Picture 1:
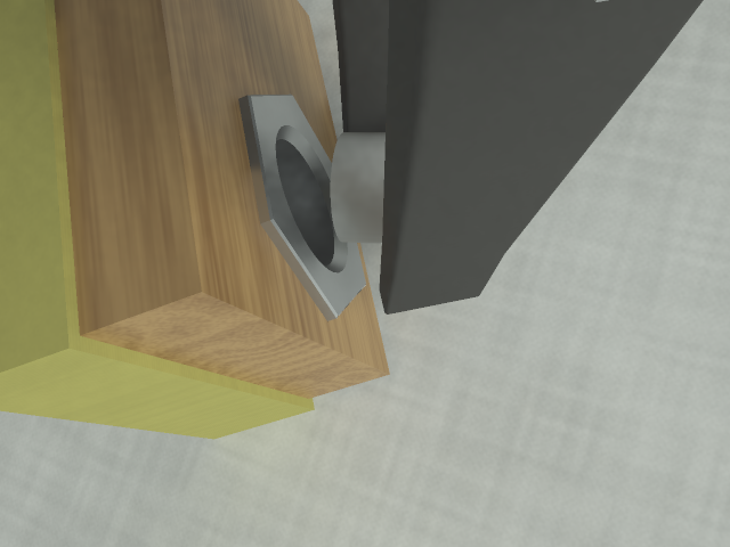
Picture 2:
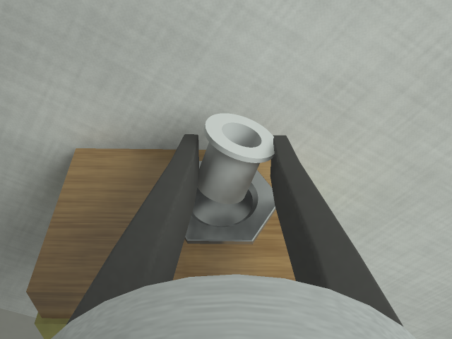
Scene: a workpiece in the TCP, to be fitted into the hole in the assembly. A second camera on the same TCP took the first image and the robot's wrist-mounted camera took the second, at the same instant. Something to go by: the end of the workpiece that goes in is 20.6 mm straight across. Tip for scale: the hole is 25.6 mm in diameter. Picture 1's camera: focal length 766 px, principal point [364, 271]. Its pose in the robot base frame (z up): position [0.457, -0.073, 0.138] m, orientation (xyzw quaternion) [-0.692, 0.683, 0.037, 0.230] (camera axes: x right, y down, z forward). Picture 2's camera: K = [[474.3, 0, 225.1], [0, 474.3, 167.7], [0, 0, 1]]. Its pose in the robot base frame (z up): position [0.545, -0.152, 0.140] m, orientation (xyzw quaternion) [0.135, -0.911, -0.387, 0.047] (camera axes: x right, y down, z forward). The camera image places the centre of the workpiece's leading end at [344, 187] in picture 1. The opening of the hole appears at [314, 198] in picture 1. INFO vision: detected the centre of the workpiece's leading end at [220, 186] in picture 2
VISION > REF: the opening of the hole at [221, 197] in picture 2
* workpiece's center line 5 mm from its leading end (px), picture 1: [370, 188]
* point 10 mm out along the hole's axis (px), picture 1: [361, 180]
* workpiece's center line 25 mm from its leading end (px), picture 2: [241, 134]
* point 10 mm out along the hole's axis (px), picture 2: [221, 180]
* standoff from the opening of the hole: 0.63 cm
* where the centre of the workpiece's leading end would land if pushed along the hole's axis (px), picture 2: [220, 196]
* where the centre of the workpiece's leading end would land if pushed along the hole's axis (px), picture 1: [314, 198]
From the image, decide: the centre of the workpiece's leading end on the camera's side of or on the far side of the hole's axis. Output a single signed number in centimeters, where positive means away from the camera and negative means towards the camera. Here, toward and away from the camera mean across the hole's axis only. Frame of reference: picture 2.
0.04
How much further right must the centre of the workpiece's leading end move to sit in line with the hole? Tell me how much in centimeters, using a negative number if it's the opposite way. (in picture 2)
0.02
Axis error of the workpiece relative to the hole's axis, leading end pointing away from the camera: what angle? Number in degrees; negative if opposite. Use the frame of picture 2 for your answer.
-10
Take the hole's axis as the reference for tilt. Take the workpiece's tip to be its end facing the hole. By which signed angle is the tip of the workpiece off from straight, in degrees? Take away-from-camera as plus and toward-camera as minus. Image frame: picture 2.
-10°
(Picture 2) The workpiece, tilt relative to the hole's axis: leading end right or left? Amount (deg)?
left, 19 deg
